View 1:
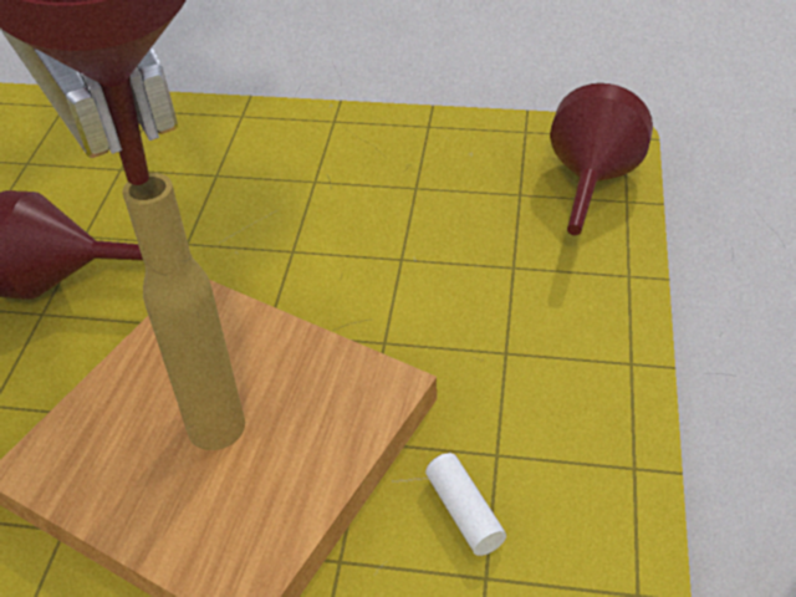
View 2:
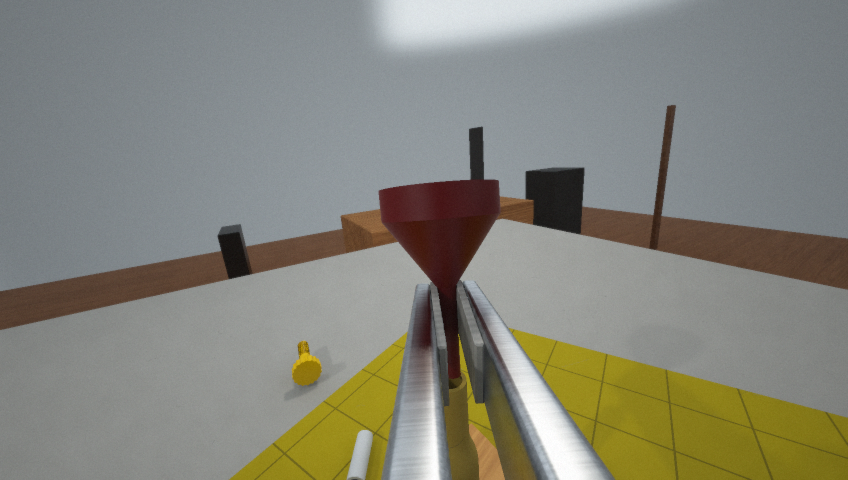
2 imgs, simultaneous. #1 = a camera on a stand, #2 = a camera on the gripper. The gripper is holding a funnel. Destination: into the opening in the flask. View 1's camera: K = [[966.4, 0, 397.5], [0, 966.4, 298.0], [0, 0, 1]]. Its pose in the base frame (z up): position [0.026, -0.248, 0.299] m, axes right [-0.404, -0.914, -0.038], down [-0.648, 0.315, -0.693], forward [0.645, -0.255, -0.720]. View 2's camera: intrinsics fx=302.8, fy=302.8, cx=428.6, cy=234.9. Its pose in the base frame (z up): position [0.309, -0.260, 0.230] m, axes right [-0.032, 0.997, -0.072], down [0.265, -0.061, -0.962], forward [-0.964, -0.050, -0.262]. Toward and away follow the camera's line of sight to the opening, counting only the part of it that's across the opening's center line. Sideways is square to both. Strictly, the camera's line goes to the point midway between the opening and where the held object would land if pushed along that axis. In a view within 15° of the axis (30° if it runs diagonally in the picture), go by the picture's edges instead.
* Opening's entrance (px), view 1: (147, 188)
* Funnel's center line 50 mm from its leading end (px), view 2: (441, 233)
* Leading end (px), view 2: (453, 374)
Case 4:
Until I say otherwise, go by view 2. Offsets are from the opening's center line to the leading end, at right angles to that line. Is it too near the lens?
Yes
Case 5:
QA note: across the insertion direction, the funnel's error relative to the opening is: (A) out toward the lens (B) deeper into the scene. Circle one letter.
A
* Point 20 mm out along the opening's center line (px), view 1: (127, 120)
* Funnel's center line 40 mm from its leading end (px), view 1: (105, 45)
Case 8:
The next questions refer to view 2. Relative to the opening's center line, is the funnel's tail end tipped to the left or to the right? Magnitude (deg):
Left, 1 deg
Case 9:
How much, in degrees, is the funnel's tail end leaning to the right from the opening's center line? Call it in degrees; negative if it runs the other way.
-1
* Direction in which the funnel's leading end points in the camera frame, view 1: [-0.05, 0.57, 0.82]
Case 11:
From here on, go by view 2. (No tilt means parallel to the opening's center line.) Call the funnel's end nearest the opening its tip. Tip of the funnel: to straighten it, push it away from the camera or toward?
Away
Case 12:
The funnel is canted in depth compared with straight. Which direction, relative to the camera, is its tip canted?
Toward the camera
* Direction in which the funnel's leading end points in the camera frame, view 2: [0.08, 0.99, 0.09]
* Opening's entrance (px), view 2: (449, 379)
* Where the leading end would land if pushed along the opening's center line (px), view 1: (141, 187)
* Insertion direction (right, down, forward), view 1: [0.04, 0.69, 0.72]
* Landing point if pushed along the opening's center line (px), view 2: (453, 381)
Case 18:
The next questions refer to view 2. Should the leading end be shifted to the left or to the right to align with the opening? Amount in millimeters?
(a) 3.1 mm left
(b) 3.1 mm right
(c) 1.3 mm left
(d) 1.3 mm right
c
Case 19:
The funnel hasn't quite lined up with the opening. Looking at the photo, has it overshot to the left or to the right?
It has overshot to the right.
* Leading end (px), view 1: (138, 176)
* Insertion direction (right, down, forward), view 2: [0.07, 0.96, 0.26]
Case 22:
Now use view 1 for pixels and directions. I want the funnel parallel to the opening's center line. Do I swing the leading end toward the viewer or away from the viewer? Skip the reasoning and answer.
Toward
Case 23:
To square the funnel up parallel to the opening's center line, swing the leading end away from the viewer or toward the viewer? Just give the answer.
Toward
